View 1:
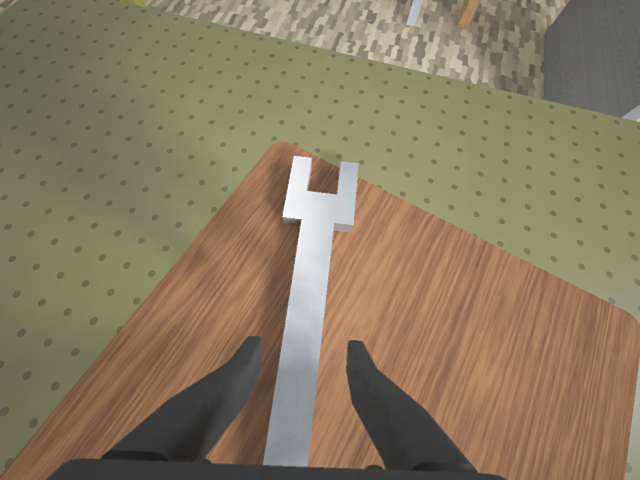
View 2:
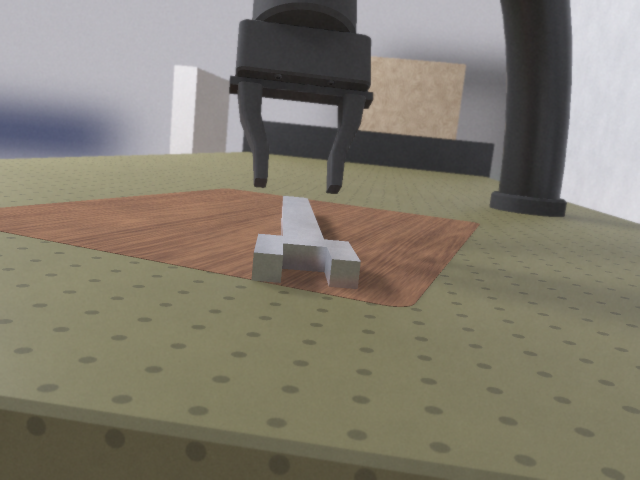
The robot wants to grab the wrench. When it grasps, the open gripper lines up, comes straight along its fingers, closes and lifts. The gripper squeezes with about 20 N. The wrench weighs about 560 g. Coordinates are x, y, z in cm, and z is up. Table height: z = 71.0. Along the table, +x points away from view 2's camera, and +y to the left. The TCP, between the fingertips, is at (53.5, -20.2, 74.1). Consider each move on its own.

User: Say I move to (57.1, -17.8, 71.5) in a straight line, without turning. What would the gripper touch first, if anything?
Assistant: The wrench

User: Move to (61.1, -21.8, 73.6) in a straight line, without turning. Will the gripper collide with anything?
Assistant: No

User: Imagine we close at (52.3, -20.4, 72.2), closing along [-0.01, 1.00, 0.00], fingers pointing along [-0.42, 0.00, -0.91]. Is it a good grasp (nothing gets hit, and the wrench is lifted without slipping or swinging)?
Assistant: Yes

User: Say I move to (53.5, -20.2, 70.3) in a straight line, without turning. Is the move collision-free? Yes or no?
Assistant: No

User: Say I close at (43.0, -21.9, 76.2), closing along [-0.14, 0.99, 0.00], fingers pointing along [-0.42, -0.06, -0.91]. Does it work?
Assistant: No.

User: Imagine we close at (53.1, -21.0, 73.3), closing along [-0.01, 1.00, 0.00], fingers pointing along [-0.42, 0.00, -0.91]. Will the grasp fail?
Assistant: Yes.
